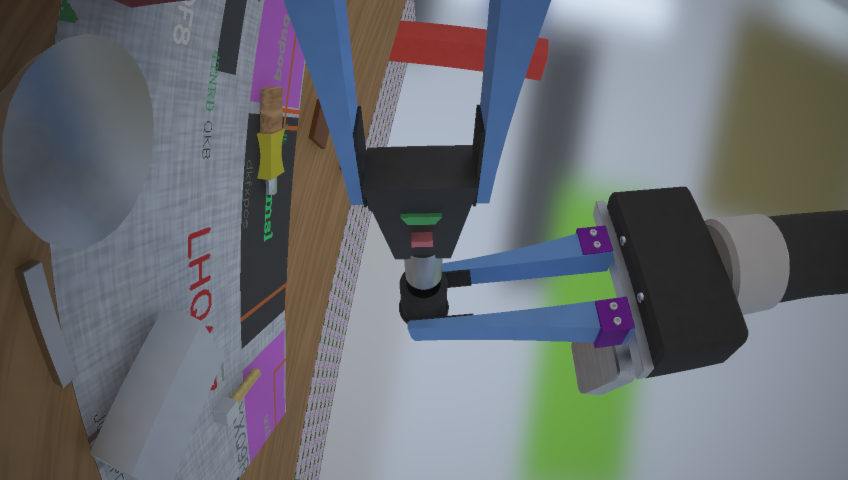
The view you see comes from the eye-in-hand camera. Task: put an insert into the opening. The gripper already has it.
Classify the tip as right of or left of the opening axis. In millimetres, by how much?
right, 0.1 mm
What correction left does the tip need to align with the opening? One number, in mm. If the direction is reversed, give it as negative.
0.1
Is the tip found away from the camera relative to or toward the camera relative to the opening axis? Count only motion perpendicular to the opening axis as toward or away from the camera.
toward
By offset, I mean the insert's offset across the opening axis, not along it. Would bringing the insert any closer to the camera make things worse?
Yes
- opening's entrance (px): (423, 283)
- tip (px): (423, 274)
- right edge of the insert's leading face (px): (440, 274)
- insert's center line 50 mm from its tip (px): (421, 197)
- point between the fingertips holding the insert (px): (419, 191)
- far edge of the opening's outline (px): (423, 268)
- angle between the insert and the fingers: 1°
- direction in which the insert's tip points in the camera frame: [0.02, 0.60, 0.80]
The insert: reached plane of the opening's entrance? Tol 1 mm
no
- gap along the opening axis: 14.8 mm
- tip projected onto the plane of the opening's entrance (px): (423, 291)
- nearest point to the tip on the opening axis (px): (423, 266)
